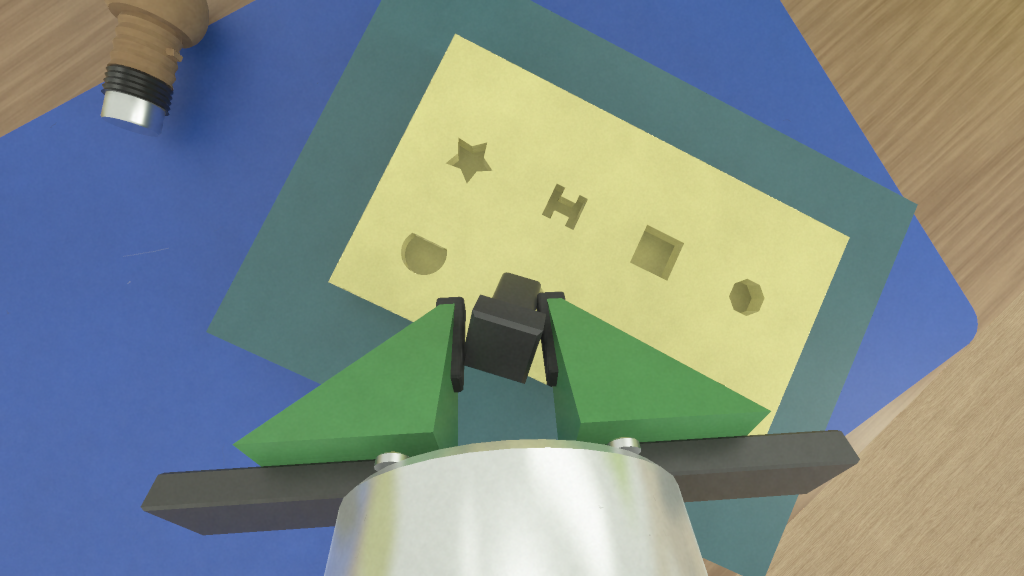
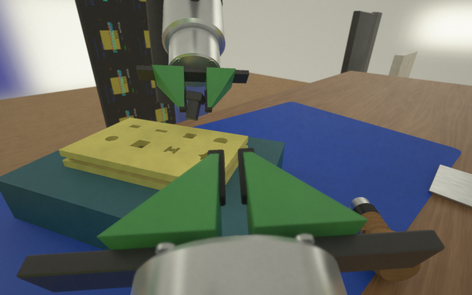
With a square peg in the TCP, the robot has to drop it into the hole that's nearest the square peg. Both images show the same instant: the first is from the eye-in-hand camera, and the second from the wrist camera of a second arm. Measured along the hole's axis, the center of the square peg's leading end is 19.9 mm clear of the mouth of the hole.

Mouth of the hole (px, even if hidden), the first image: [521, 299]
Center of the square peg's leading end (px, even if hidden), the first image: [518, 293]
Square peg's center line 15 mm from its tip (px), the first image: [508, 320]
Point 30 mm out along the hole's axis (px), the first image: [532, 298]
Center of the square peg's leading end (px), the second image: [191, 119]
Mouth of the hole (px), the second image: [189, 135]
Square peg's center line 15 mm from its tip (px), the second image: [194, 105]
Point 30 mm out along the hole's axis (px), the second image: [187, 109]
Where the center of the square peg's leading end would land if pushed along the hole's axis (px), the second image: [192, 136]
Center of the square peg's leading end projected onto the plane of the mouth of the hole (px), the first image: [512, 294]
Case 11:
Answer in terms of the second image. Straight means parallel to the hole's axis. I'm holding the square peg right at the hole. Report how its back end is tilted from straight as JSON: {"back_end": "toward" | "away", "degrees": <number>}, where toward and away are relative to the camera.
{"back_end": "away", "degrees": 29}
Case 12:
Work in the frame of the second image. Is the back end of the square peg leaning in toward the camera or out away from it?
away
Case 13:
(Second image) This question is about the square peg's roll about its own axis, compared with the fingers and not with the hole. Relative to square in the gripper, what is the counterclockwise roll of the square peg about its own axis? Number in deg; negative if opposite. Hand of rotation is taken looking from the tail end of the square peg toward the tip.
-15
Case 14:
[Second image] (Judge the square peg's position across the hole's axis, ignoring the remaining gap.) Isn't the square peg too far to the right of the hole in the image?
Yes
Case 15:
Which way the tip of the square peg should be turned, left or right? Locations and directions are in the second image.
It should be turned to the right.
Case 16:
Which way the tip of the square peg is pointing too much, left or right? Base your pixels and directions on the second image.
It points too much to the left.
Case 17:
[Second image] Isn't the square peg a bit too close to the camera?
Yes
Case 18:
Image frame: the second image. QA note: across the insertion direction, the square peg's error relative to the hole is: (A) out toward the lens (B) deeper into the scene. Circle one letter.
A
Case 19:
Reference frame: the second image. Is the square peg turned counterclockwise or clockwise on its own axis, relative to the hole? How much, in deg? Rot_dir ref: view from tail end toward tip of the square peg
11° counterclockwise
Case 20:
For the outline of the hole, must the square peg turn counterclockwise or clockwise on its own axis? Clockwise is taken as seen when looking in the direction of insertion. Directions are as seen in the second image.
Clockwise
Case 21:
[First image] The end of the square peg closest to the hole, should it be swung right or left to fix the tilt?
It should be swung left.
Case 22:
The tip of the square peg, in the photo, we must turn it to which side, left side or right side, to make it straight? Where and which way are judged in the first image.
left
